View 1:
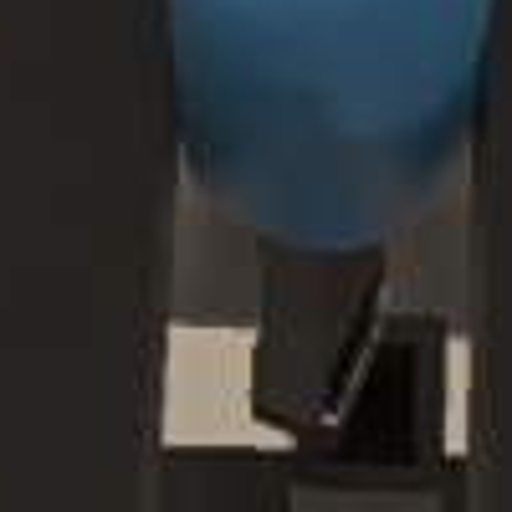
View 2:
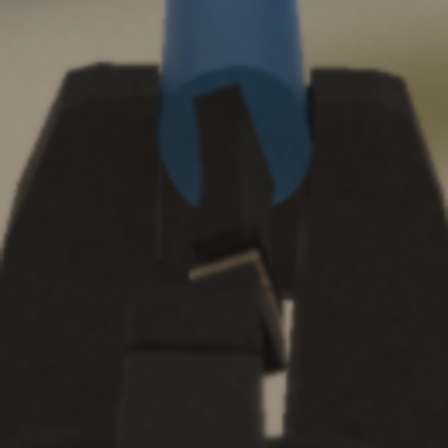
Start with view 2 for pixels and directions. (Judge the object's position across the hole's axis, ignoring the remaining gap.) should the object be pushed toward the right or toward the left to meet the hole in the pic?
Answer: toward the left

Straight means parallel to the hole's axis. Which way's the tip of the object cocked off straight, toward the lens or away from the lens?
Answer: Away

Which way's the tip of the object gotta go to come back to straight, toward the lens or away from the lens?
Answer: Toward

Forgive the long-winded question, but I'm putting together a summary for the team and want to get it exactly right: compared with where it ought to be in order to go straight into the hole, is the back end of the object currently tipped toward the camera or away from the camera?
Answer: Toward
